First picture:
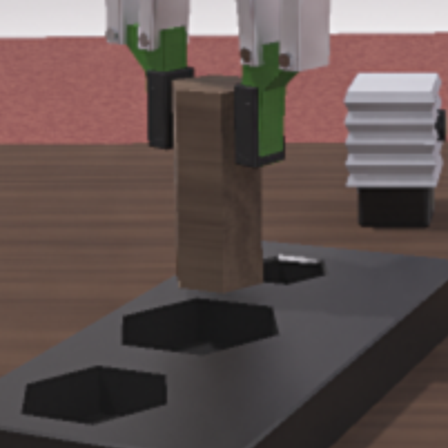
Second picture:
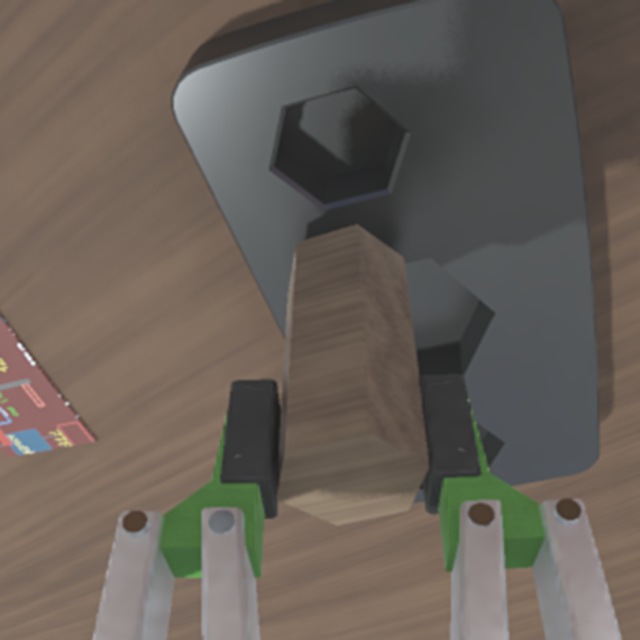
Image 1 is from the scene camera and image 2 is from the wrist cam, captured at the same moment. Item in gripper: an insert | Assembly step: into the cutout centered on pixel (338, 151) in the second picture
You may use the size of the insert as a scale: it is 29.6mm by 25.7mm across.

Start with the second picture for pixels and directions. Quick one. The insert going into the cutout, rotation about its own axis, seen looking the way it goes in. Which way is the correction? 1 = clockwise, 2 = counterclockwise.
1
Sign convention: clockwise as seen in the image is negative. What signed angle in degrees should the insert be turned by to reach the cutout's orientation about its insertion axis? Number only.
-3
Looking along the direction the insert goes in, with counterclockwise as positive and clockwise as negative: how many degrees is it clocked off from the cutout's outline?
3°
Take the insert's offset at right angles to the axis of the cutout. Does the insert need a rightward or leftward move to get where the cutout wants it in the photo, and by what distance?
Leftward, 2.2 mm
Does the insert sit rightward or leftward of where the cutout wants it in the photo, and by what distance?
Rightward, 2.2 mm
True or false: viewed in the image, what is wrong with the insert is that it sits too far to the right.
True
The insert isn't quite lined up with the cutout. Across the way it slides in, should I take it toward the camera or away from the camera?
toward
